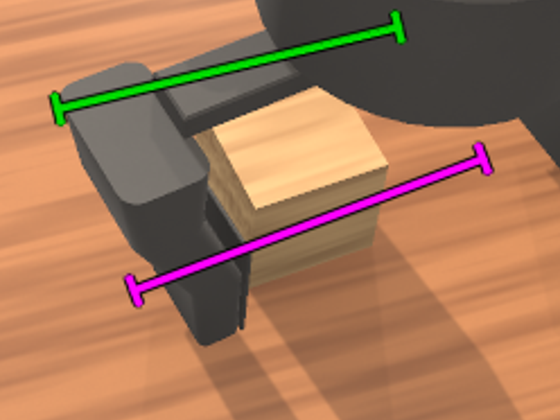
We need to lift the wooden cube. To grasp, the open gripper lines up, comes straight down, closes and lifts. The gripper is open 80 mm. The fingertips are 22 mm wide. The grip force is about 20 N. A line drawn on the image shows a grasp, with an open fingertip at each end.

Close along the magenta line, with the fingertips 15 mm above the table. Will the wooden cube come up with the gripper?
Yes
